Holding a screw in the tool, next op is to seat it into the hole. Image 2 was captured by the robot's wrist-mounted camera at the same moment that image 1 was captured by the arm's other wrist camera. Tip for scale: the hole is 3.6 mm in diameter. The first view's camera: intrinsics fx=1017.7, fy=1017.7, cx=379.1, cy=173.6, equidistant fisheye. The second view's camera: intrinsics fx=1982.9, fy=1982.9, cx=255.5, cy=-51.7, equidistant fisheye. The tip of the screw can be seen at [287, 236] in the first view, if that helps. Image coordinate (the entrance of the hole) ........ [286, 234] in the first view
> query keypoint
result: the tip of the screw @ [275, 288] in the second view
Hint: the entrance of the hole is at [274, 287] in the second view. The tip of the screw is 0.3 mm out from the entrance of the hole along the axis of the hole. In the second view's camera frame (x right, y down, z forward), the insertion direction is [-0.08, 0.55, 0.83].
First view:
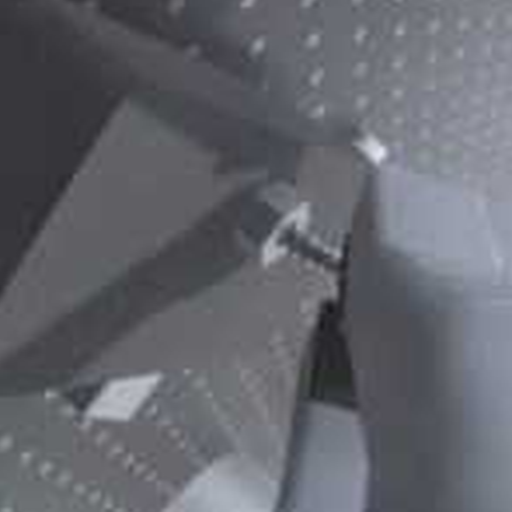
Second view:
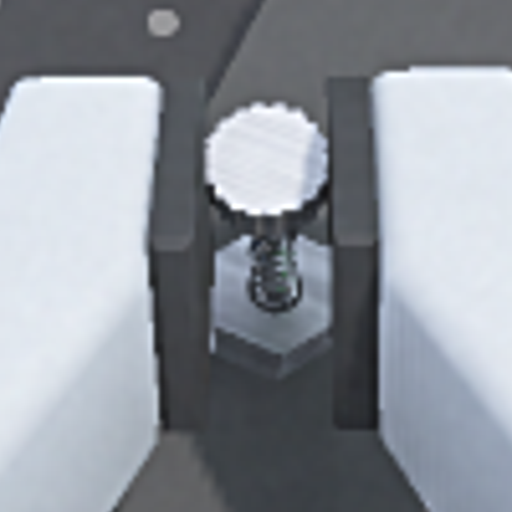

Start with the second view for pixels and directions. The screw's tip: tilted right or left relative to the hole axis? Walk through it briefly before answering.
Tip at [275, 288]
10 mm back along its center line: [270, 219]
If it were straight, that would be at [290, 221]
The difference has a component of 19.5 px left
At about 16.67 px/mm, that's 19.5 / 16.67 = 1.2 mm
Its back end leans asin(1.2 / 10) = 7° that way, so its tip points right
So: Right
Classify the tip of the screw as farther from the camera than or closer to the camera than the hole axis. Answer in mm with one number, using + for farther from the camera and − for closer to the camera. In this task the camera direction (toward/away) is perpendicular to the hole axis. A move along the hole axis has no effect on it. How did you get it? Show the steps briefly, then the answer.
The second view: tip at [275, 288], hole at [274, 287]
The first view: tip at [287, 236], hole at [286, 234]
Let g be the gap along the axis, d the offset away from the second view's camera, and s the offset to the right in the second view
s ≈ 0.0 mm
In the second view it looks 0.0 mm out along the axis: 0.41 g + 0.91 d = 0.0
In the first view it looks 0.3 mm out along the axis: 0.95 g + 0.3 d + 0.13 s = 0.3
Solving: g = 0.4 mm, d = -0.2 mm
So: -0.2
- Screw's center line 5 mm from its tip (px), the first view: [321, 257]
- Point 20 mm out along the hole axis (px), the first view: [418, 337]
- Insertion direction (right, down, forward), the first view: [-0.77, -0.57, 0.29]
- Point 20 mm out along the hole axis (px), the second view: [307, 144]
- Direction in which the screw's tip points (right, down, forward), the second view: [0.04, 0.56, 0.83]
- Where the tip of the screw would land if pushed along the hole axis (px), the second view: [274, 289]
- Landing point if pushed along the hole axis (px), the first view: [285, 234]
